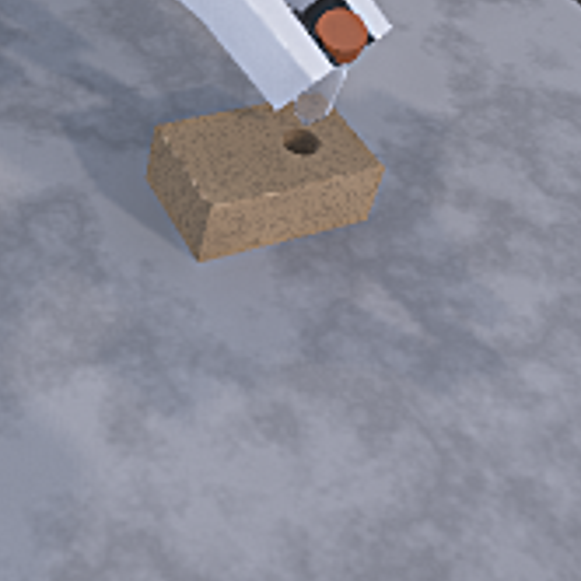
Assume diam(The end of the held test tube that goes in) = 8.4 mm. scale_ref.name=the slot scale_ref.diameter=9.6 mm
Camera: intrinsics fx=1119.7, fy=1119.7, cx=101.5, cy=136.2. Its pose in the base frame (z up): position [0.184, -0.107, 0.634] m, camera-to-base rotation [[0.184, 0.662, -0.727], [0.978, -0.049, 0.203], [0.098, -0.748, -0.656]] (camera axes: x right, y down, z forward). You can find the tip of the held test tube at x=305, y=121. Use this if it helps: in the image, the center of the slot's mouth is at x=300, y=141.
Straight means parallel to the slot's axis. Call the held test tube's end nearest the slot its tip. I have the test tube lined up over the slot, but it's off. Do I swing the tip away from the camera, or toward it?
Toward the camera.
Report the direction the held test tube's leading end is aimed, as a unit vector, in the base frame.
[-0.32, 0.11, -0.94]
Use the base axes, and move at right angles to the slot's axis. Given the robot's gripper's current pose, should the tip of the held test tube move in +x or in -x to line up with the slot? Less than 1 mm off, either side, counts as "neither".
neither
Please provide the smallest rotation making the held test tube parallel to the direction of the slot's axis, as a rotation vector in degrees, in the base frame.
[-6, -18, 0]
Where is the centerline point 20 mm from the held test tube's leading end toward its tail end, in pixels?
x=323, y=75
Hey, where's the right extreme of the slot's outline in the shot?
x=320, y=147
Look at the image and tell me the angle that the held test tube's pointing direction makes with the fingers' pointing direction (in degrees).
73
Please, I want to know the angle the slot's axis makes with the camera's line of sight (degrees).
51
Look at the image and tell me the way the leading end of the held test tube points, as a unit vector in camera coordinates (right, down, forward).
[-0.05, 0.49, 0.87]
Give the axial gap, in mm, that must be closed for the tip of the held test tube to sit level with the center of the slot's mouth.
6.4 mm
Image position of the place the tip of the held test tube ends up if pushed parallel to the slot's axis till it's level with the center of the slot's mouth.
x=299, y=141
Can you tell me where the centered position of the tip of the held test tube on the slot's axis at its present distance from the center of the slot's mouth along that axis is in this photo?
x=306, y=121
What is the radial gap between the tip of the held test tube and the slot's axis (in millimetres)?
0.4
